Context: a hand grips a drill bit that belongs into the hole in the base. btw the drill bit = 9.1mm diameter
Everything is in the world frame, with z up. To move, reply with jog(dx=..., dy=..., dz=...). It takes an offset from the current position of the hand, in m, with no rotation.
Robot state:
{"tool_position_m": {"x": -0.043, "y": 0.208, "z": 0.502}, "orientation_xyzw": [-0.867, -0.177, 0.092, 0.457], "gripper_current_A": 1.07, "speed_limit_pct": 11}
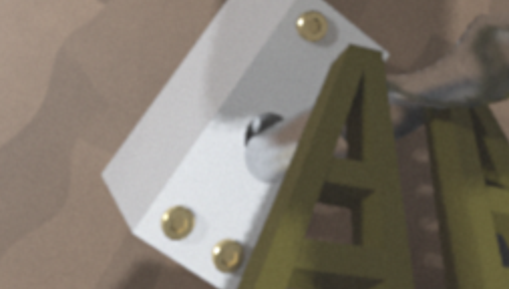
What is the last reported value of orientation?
[-0.867, -0.177, 0.092, 0.457]
